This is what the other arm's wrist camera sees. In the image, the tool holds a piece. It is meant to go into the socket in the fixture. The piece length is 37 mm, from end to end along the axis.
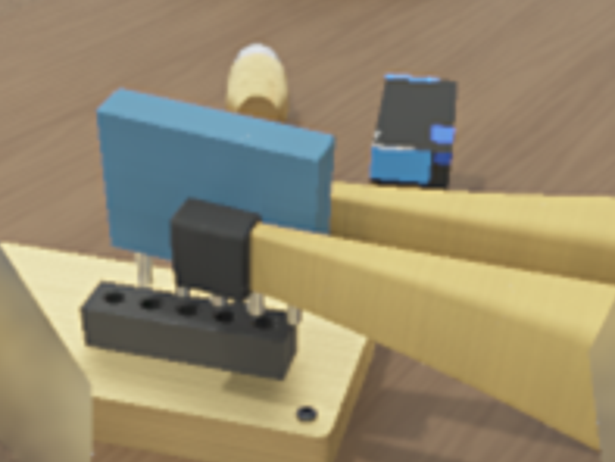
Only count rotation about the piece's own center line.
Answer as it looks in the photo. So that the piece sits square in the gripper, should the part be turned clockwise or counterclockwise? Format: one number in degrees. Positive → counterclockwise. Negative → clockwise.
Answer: 0.0
